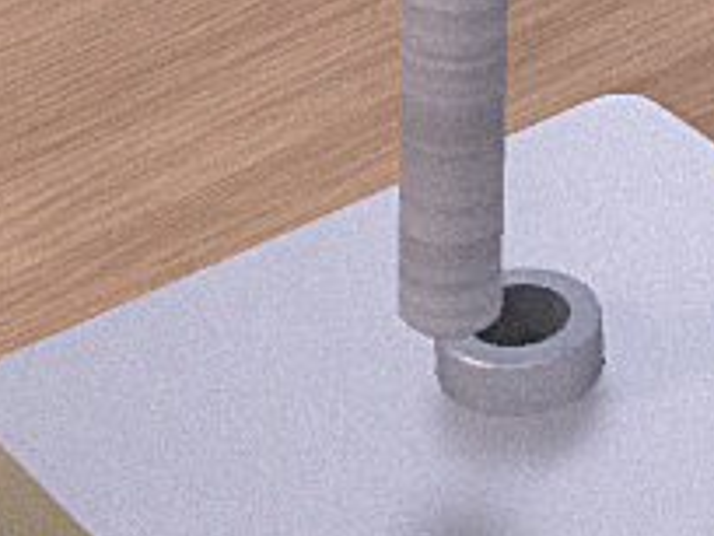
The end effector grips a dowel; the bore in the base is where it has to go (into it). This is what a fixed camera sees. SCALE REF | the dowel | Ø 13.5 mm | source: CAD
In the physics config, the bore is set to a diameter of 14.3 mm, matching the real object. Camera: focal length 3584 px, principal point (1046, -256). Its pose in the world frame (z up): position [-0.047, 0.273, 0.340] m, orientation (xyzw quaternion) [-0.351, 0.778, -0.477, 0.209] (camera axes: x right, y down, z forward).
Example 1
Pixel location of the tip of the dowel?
(449, 320)

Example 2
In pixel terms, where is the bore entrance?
(517, 315)

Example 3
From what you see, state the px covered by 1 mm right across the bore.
7.5

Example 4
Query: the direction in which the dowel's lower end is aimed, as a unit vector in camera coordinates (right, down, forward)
[-0.08, 0.92, 0.39]

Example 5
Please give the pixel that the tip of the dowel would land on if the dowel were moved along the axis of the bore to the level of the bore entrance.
(453, 369)

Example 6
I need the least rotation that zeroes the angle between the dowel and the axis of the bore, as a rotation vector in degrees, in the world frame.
[-6, 0, 0]

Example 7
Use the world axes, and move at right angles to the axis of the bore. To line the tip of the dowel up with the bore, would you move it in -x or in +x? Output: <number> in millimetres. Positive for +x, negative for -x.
+5

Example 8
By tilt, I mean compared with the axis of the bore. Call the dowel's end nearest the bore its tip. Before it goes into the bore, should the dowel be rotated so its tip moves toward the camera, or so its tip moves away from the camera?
It should be rotated so its tip moves away from the camera.

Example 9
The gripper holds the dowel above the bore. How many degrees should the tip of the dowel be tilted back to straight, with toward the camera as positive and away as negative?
-3°

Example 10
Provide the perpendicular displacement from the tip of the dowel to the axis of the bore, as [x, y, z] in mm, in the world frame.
[4.5, -13.2, 0.0]

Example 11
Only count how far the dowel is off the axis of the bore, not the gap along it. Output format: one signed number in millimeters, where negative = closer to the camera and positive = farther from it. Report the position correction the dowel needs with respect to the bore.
11

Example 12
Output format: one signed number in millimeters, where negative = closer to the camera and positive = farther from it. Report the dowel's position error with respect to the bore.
-11

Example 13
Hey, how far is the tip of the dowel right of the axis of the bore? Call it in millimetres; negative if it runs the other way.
-9

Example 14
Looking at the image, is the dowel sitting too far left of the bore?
Yes

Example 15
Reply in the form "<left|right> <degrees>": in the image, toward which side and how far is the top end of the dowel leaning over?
right 5

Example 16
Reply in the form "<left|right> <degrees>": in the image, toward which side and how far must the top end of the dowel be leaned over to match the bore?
left 5

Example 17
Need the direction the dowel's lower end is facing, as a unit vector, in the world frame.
[0.00, 0.10, -1.00]
